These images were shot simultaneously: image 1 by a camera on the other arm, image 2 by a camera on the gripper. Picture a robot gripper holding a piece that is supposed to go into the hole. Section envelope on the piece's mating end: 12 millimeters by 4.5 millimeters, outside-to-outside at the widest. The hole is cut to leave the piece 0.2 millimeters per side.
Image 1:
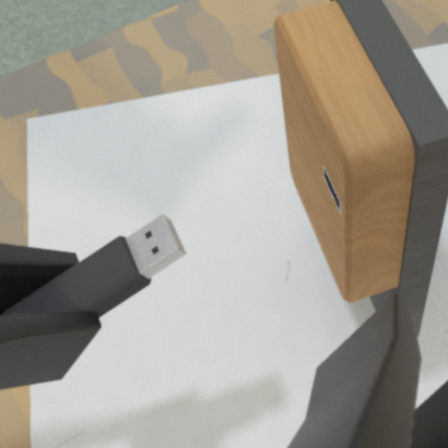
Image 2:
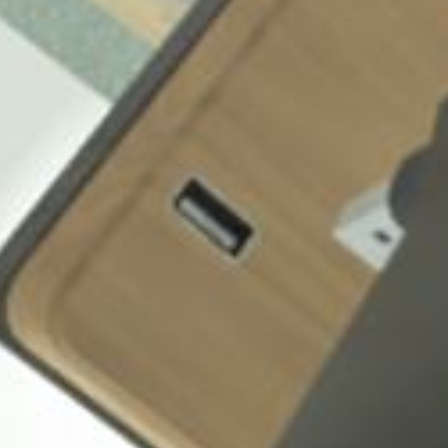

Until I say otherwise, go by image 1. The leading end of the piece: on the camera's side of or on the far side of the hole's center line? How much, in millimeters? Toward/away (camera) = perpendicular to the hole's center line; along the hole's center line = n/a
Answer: 0.5 mm to the far side
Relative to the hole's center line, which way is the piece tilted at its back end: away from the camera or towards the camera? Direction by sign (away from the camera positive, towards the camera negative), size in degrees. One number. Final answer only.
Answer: 13
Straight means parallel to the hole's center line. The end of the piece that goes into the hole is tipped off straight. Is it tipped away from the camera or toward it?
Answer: toward
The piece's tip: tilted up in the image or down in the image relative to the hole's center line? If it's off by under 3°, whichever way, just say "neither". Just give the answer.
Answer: up
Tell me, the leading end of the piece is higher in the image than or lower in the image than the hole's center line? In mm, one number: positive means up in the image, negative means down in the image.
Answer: 1.3
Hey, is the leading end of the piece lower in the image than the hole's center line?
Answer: no
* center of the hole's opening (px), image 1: (332, 189)
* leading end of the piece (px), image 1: (174, 233)
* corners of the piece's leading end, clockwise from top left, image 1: (162, 213), (171, 219), (187, 254), (178, 248)
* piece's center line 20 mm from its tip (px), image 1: (111, 275)
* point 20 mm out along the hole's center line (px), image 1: (261, 211)
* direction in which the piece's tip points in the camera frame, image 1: [0.84, -0.55, -0.02]
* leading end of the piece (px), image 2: (378, 249)
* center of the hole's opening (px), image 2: (213, 218)
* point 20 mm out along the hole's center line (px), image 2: (279, 227)
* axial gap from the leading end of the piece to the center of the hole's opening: 43.1 mm
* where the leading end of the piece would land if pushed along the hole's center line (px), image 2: (219, 226)
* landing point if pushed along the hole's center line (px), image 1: (330, 185)
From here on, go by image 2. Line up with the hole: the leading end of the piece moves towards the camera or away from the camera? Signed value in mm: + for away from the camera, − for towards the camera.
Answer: -1.1
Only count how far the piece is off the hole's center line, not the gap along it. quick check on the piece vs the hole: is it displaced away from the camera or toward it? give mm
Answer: away from the camera, 1.1 mm
